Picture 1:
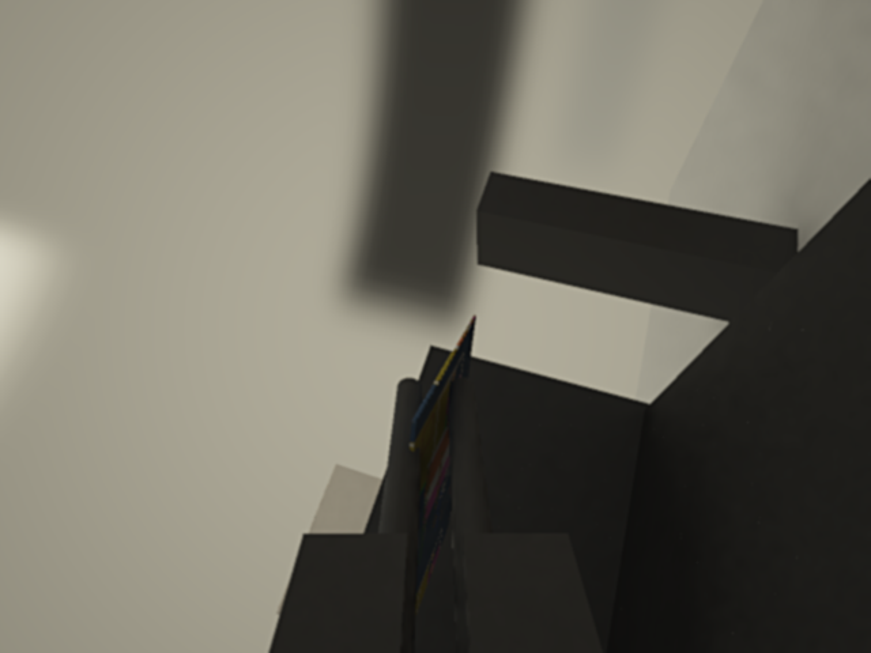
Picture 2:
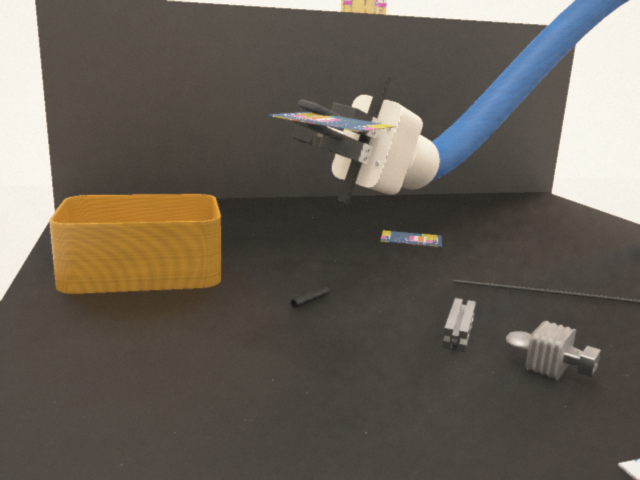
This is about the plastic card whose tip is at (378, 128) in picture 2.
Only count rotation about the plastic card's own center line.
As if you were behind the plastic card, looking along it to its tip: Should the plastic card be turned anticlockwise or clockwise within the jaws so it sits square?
anticlockwise
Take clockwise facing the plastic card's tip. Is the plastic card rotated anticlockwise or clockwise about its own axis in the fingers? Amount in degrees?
17° anticlockwise
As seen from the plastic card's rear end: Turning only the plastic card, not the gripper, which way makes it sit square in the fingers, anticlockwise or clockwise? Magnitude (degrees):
17° anticlockwise
